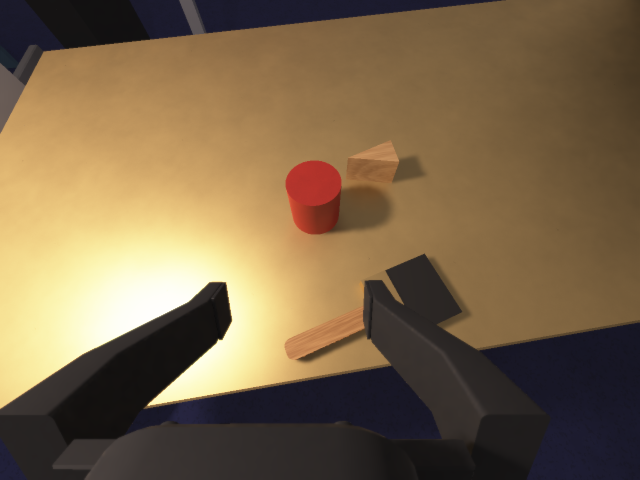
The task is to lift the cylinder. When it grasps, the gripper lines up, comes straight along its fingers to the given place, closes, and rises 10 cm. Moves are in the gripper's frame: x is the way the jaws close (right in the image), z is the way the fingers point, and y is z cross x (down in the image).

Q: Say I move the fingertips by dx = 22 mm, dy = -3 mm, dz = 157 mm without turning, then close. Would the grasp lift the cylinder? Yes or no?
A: No

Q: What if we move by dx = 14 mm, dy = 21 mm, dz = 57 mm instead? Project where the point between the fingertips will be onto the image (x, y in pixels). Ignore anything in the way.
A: (324, 281)

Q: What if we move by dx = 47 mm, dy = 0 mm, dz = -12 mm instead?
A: (402, 316)

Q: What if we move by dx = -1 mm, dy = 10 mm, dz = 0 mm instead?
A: (295, 317)

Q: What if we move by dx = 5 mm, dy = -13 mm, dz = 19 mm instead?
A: (308, 260)
